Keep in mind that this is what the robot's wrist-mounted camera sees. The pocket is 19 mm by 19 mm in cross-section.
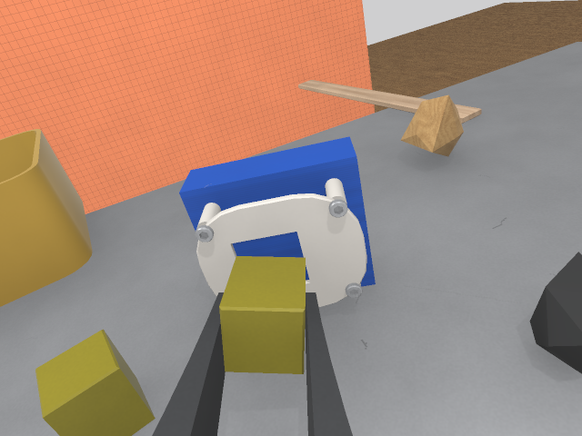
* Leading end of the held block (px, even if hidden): (271, 285)
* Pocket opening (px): (271, 264)
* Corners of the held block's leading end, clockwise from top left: (238, 256), (303, 258), (302, 311), (241, 310)
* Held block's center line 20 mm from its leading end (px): (264, 334)
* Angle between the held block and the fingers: 9°
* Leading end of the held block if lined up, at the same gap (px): (270, 282)

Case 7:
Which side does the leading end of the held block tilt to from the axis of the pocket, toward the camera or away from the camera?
Away

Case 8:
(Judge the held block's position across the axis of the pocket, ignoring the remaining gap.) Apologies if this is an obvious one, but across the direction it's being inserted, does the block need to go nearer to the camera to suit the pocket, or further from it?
nearer

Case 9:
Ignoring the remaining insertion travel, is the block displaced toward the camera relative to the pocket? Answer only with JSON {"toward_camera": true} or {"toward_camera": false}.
{"toward_camera": false}

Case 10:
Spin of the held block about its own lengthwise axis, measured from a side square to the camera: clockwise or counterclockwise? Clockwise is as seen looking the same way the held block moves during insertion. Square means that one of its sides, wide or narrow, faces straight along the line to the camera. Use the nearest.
Counterclockwise

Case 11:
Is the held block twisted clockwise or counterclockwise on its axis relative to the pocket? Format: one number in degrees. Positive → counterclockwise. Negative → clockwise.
-13

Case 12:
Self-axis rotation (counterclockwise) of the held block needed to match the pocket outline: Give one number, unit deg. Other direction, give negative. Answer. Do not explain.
13

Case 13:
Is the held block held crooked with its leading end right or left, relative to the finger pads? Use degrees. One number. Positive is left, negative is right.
-2
